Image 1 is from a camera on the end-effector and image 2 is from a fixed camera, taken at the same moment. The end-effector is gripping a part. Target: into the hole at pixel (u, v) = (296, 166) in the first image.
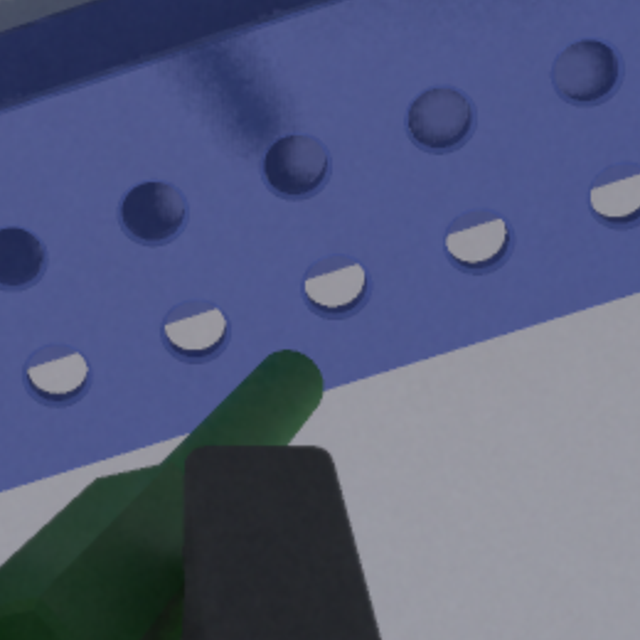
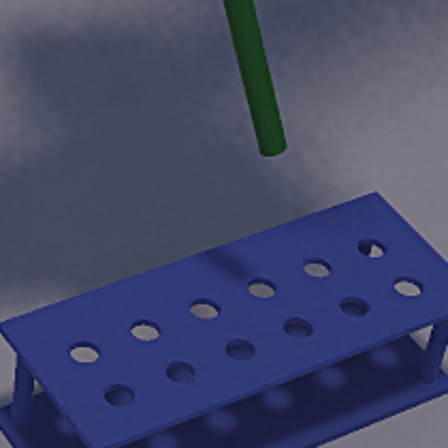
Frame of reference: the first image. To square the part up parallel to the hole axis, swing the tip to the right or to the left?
left
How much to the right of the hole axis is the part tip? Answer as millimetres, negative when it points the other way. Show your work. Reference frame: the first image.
Tip at (289, 384), hole at (296, 166)
Gap along the axis ≈ 47.0 mm
Pushed straight in, it lands at (243, 195)
Its miss has a component of 58.5 px to the left
Scale that way ≈ 8.74 px/mm
Offset = 58.5 / 8.74 = 6.7 mm
Final answer: -6.7
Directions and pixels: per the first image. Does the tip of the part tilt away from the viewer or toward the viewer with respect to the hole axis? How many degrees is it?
away, 18 deg
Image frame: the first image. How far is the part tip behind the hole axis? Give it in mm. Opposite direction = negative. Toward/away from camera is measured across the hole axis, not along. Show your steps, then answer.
The first image: tip at (289, 384), hole at (296, 166)
The second image: tip at (273, 148), hole at (262, 285)
Let g be the gap along the axis, d the offset away from the first image's camera, and s the offset to the right in the first image
s ≈ -6.7 mm
In the first image it looks 18.5 mm out along the axis: 0.37 g + 0.93 d + 0.04 s = 18.5
In the second image it looks 31.1 mm out along the axis: 0.74 g - 0.51 d + 0.43 s = 31.1
Solving: g = 47.0 mm, d = 1.5 mm
Final answer: 1.5
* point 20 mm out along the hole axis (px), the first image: (318, 234)
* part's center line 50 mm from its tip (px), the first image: (138, 555)
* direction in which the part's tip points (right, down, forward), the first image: [0.31, -0.03, 0.95]
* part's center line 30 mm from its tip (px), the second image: (245, 33)
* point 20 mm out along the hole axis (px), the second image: (275, 225)
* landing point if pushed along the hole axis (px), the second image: (243, 297)
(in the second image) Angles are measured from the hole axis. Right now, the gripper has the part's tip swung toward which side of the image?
Right
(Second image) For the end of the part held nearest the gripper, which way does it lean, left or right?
left
